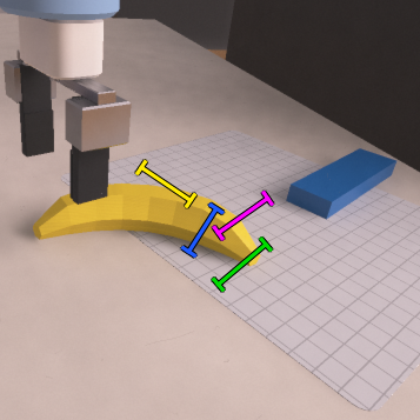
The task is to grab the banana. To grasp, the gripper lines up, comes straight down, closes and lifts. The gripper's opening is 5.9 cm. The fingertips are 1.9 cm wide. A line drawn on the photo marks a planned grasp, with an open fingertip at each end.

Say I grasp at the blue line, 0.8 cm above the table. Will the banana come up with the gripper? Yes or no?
Yes
